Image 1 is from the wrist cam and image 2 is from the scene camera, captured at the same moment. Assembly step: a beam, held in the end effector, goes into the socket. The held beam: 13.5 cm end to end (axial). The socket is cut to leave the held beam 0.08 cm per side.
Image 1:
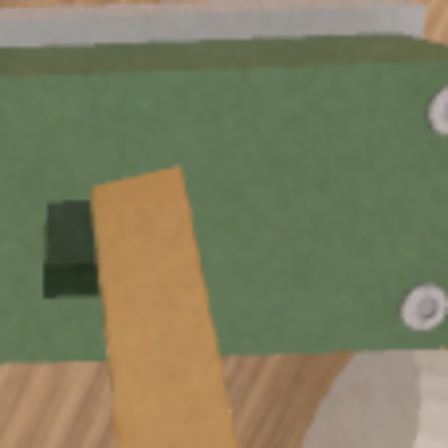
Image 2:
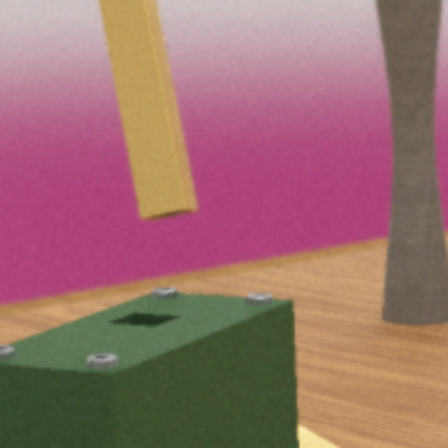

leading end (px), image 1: [141, 219]
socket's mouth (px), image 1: [91, 248]
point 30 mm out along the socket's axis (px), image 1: [149, 301]
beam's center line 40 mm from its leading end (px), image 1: [169, 401]
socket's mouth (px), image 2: [144, 319]
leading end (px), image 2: [169, 214]
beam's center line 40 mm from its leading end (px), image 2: [132, 26]
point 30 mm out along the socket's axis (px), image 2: [138, 176]
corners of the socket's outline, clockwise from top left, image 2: [106, 323], [134, 312], [182, 316], [154, 326]
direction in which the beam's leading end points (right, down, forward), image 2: [0.19, 0.97, -0.17]
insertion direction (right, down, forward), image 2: [0.04, 1.00, 0.08]
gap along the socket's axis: 22.4 mm
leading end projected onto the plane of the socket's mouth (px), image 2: [174, 322]
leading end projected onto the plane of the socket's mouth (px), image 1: [99, 187]
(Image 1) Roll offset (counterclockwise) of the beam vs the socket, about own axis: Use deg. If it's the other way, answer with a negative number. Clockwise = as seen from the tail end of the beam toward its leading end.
14.6
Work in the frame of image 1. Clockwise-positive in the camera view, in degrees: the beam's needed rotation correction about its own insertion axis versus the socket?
14.6°
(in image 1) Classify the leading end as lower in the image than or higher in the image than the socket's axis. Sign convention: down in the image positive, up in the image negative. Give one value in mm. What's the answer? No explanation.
-7.3
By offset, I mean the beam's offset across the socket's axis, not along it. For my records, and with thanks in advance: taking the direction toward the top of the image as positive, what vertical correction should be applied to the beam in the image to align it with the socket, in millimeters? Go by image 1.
-7.3 mm
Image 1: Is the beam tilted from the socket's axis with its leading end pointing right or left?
right
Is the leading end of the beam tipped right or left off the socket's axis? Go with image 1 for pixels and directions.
right
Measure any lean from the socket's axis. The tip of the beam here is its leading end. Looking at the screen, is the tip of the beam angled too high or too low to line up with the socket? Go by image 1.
Too high
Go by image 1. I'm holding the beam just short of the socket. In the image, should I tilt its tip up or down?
Down
